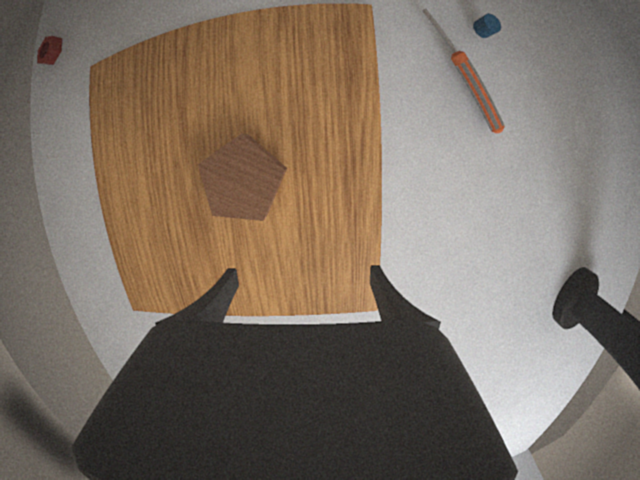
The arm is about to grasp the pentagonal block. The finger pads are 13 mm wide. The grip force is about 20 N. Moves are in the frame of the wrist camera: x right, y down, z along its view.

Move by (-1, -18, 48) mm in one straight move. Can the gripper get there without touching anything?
Yes.

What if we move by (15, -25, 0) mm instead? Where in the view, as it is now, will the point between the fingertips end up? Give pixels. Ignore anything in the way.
(328, 233)

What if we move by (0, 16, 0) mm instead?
(303, 302)
